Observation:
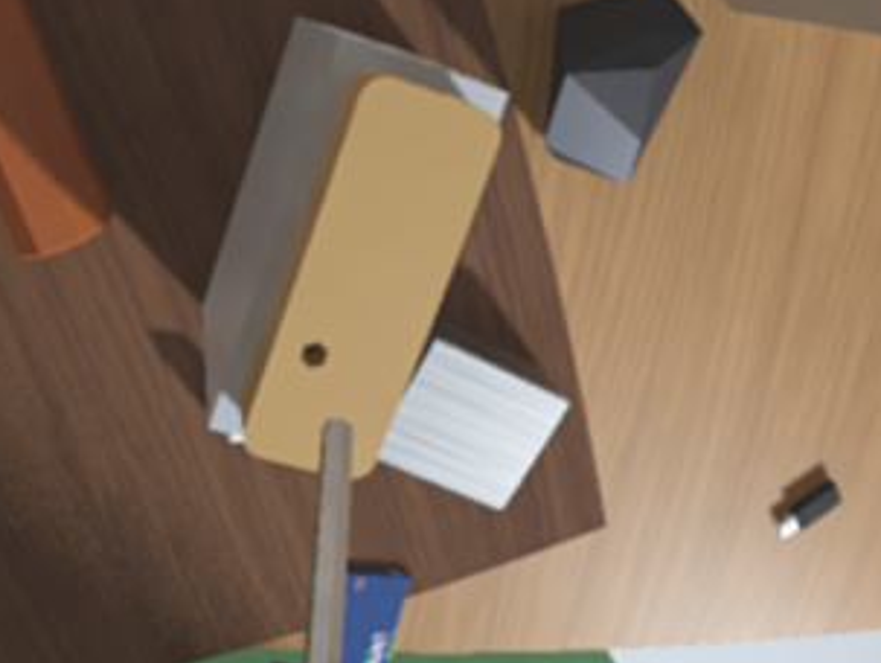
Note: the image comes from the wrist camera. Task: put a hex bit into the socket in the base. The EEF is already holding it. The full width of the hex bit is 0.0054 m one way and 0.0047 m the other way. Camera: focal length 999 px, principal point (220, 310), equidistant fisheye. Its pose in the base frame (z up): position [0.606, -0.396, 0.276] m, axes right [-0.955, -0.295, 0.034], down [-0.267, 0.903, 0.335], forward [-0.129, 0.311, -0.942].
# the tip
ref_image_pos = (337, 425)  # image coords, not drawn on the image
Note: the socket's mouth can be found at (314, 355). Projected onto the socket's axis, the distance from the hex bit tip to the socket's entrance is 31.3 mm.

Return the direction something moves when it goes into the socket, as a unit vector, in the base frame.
[0.00, 0.00, -1.00]
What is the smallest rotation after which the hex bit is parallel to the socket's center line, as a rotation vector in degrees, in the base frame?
[28, 0, 0]
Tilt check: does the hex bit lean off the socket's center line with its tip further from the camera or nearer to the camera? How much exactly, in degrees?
Nearer, 23.5°
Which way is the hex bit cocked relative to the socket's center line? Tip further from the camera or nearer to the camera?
Nearer
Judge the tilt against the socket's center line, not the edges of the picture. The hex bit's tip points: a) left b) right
b
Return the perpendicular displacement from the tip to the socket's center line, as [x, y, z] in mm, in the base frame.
[0.1, 0.0, 0.0]
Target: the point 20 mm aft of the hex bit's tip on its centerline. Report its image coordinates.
(331, 528)
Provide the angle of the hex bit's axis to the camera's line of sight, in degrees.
52.9°
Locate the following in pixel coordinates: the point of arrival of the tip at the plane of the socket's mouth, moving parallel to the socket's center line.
(314, 355)
